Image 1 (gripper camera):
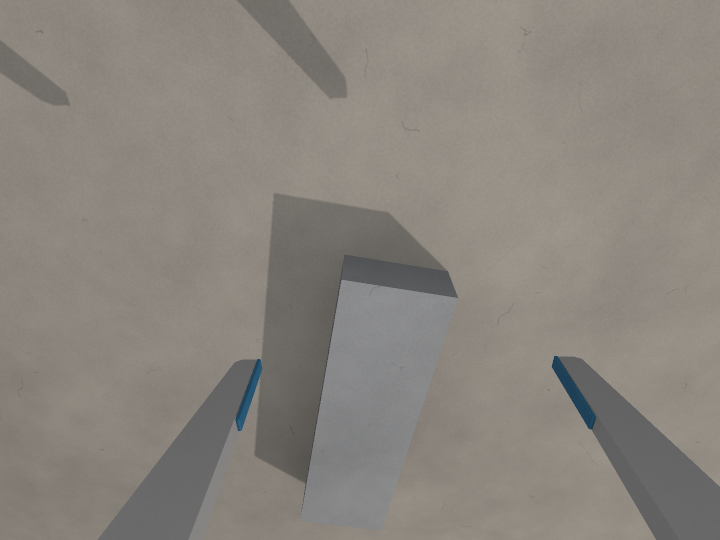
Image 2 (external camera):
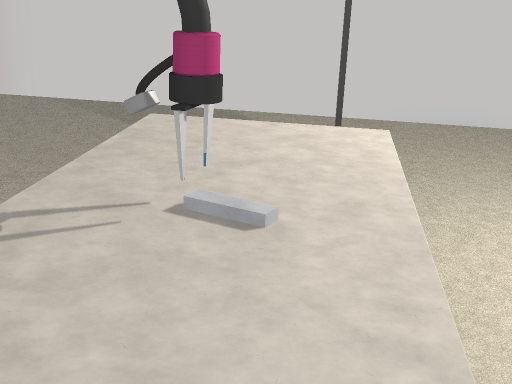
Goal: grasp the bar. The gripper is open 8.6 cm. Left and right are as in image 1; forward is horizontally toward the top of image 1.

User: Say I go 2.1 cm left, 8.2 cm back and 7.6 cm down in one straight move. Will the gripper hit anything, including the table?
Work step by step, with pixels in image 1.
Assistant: Path of the gripper's tip: (405, 362) to (349, 386)
Height above the table: 5.5 cm to -2.1 cm
After 8.4 cm, a finger hits the table at (447, 378).
Answer: Yes
